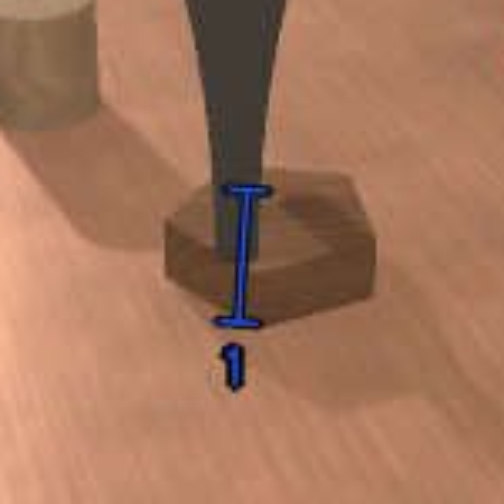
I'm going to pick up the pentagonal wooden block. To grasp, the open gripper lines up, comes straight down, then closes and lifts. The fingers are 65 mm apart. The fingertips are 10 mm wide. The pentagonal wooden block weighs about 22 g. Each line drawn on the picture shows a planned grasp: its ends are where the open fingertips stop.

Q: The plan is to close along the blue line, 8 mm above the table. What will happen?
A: It's held firmly, and lifts cleanly.
